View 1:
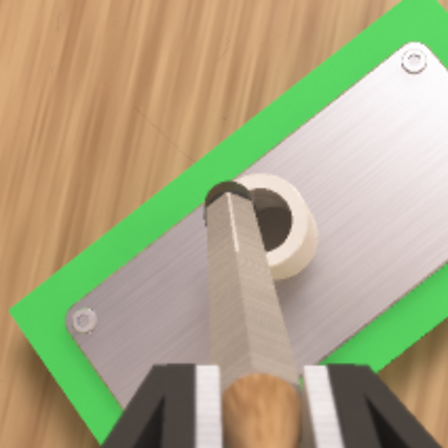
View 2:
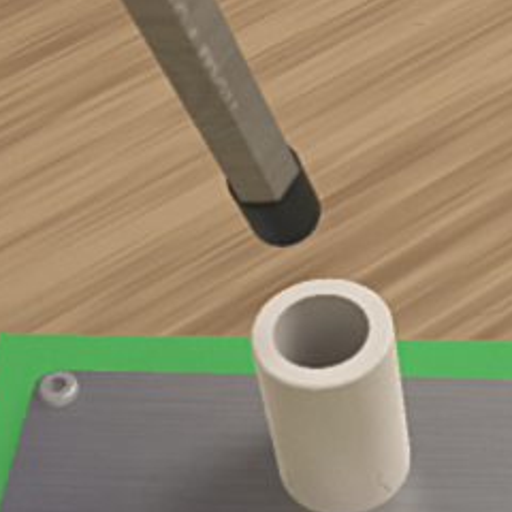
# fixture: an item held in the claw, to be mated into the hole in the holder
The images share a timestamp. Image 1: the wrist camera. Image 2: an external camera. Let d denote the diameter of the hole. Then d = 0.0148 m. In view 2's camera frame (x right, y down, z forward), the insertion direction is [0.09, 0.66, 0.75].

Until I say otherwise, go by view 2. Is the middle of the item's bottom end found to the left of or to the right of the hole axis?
Left
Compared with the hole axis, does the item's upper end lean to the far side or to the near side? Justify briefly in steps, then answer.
If it were straight, the item would be seen about 45° from end-on
It's seen about 28° from end-on
Its upper end leans 45 - 28 = 17° to the near side, so its leading end points to the far side
=> Near side
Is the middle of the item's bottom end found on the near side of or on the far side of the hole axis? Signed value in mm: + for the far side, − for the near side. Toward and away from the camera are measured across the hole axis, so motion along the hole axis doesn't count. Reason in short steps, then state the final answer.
Leading end at [286, 216], hole at [321, 330]
Gap along the axis ≈ 21.9 mm
Pushed straight in, it lands at [305, 316]
Its miss has a component of 17.2 px to the far side
Scale that way ≈ 4.97 px/mm
Offset = 17.2 / 4.97 = 3.5 mm
=> 3.5
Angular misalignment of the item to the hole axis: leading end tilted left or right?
Right
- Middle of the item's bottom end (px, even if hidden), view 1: [229, 205]
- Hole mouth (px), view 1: [259, 220]
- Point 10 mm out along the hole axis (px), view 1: [254, 214]
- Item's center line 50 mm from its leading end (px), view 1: [236, 255]
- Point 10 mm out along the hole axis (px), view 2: [313, 286]
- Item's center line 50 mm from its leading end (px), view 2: [190, 38]
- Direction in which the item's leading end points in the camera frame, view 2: [0.17, 0.37, 0.91]
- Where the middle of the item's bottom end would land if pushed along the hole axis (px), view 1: [242, 218]
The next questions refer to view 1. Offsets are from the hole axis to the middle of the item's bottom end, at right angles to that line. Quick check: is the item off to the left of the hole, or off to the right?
It's off to the left.
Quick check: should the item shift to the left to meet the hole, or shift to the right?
It should shift to the right.
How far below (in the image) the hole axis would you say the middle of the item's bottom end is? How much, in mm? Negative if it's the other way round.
-0.6
